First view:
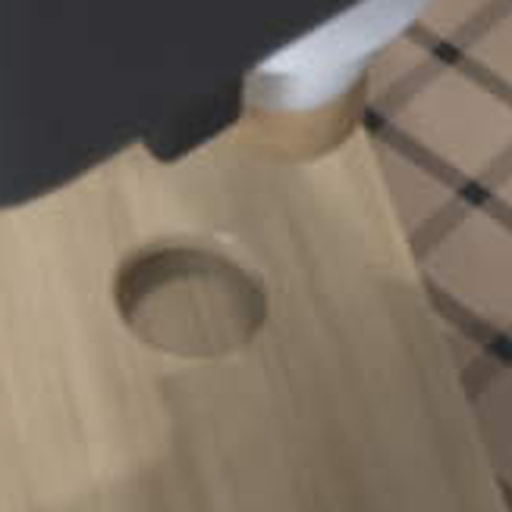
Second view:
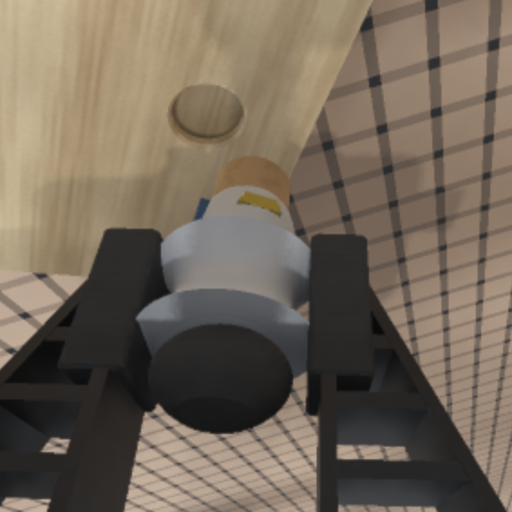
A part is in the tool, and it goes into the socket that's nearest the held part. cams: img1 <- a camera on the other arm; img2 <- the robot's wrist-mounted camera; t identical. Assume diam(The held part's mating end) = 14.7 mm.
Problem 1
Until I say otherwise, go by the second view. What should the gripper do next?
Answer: Swing the part's back end 12° right and 2° farther from the camera, pivoting on its tip. Move the part 7.9 mm left. Then guide it straight in.

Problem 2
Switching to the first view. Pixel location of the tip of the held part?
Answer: (290, 105)

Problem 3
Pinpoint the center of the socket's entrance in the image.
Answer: (193, 291)

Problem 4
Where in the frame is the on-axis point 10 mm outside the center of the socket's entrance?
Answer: (207, 235)

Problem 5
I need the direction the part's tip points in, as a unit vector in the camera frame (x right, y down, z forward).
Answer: [0.15, 0.43, 0.89]

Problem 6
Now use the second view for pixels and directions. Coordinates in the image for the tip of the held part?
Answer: (253, 183)

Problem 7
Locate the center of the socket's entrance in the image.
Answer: (208, 117)

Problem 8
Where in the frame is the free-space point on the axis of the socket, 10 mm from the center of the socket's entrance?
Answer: (210, 143)

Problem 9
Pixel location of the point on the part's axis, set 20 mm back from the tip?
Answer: (241, 259)

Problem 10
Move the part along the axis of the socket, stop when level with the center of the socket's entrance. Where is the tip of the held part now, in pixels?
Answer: (241, 112)

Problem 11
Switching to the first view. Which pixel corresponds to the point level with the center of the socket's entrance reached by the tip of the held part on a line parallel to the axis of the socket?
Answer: (247, 257)

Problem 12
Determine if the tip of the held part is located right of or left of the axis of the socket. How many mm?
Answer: 4.8 mm right

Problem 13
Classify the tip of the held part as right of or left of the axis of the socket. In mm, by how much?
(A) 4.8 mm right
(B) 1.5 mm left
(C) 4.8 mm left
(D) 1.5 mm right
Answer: A
